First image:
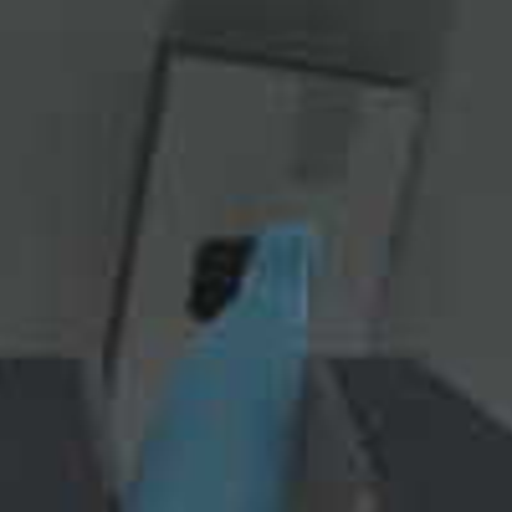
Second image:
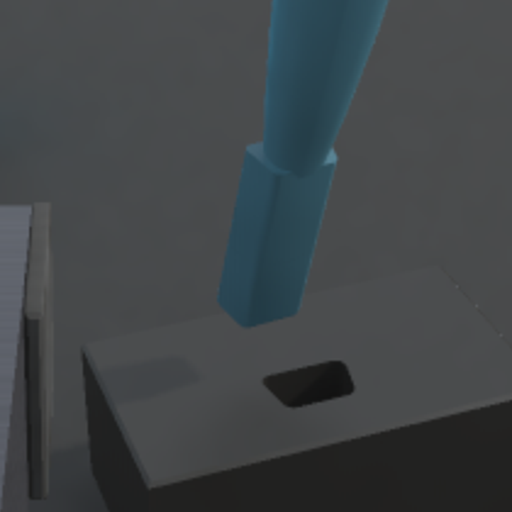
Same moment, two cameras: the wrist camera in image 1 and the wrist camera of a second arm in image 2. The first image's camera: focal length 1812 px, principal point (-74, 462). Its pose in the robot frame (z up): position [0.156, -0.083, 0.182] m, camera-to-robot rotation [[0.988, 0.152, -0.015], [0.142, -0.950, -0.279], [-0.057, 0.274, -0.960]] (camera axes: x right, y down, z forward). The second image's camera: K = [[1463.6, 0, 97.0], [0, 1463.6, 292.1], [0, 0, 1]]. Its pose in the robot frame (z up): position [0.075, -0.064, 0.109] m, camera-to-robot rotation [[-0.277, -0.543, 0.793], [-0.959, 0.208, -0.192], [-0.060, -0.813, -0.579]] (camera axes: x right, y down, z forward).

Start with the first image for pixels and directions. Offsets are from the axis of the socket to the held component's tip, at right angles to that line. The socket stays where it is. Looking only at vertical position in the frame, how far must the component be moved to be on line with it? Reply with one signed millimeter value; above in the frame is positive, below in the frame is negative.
-3 mm
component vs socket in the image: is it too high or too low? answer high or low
high
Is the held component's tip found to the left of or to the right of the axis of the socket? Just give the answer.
Right
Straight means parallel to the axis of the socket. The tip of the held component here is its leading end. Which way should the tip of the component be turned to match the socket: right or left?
Left
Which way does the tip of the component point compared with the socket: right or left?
Right
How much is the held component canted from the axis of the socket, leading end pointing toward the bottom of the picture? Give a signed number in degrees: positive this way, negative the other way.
-4
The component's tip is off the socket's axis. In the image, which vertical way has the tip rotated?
Up
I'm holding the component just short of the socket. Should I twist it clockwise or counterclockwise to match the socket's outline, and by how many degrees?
Clockwise, 8 degrees.
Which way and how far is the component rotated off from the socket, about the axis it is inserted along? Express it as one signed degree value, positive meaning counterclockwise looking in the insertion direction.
+8°
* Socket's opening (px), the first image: (222, 281)
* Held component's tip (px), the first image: (286, 262)
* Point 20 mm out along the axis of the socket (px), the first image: (247, 326)
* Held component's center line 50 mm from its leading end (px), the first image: (227, 445)
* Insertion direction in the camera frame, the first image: [0.06, -0.27, 0.96]
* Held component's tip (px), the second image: (260, 306)
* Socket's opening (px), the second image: (311, 384)
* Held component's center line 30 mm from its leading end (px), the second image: (318, 49)
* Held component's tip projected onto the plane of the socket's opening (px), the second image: (260, 368)
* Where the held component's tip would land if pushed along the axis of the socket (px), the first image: (275, 248)
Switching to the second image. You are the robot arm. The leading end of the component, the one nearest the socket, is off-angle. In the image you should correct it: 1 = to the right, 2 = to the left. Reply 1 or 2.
1
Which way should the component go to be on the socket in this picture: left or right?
right
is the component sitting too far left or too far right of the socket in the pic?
too far left
